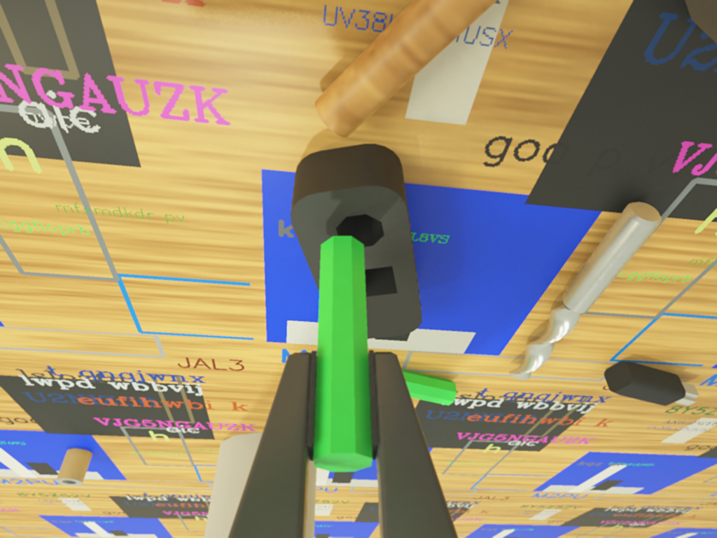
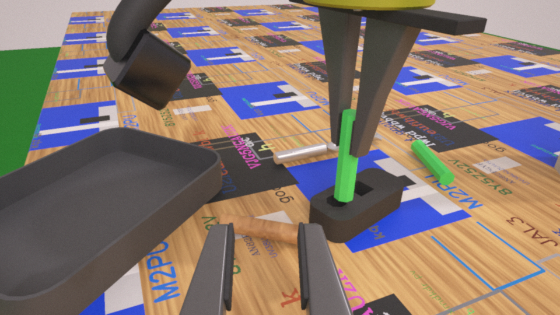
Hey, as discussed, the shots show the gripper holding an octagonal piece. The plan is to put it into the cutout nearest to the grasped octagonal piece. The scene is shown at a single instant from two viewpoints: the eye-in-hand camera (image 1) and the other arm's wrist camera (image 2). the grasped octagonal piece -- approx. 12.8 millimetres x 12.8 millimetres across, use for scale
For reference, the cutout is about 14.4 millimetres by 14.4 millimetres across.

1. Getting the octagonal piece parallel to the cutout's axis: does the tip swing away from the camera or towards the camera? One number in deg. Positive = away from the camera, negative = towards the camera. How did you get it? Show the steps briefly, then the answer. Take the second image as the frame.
If it were straight, the octagonal piece would be seen about 56° from end-on
It's seen about 57° from end-on
Its back end leans 57 - 56 = 1° away from the camera, so its tip points towards the camera
=> 1
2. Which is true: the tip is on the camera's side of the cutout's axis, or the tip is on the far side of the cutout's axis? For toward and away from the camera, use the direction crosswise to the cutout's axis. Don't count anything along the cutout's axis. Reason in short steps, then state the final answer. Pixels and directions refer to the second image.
The second image: tip at [343, 196], cutout at [336, 201]
The first image: tip at [342, 250], cutout at [360, 231]
Let g be the gap along the axis, d the offset away from the second image's camera, and s the offset to the right in the second image
s ≈ 4.6 mm
In the second image it looks 3.6 mm out along the axis: 0.82 g + 0.57 d - 0.01 s = 3.6
In the first image it looks -5.5 mm across the axis (right is positive): 0.73 d - 0.68 s = -5.5
Solving: g = 6.7 mm, d = -3.2 mm
=> Camera's side
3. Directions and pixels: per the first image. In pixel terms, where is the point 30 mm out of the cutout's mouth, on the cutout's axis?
[361, 311]
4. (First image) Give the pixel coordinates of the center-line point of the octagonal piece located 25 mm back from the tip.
[342, 319]
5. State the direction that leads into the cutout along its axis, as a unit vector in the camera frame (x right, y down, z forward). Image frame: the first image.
[-0.01, -0.77, 0.64]
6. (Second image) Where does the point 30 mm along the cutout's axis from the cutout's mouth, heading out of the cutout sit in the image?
[340, 164]
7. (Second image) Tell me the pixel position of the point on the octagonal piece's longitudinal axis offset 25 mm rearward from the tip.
[347, 165]
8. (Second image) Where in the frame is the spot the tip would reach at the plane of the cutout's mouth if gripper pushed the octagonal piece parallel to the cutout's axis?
[342, 204]
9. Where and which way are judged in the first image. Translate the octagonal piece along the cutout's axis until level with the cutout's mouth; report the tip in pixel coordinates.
[342, 234]
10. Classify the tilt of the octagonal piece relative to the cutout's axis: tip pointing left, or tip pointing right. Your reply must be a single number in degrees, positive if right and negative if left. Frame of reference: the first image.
-1
